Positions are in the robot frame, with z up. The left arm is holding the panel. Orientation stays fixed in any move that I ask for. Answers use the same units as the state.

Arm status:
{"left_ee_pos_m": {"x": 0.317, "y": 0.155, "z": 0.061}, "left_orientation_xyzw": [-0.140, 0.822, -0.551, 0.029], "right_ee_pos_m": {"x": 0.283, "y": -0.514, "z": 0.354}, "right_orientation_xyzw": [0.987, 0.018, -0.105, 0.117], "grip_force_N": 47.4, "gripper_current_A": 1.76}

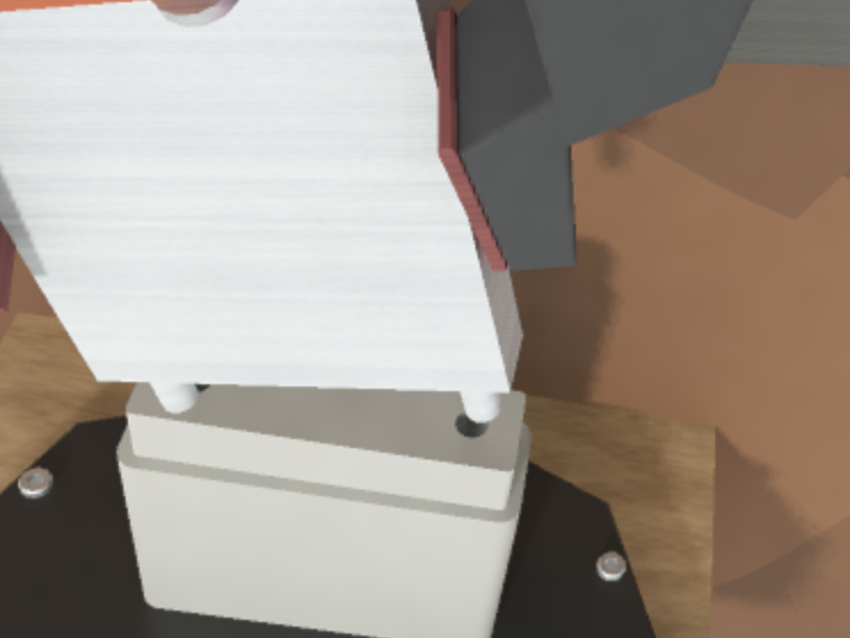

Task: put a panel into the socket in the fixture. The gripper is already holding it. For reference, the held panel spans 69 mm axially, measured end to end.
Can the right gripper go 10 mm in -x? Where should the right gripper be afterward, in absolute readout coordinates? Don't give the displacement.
{"x": 0.273, "y": -0.514, "z": 0.354}
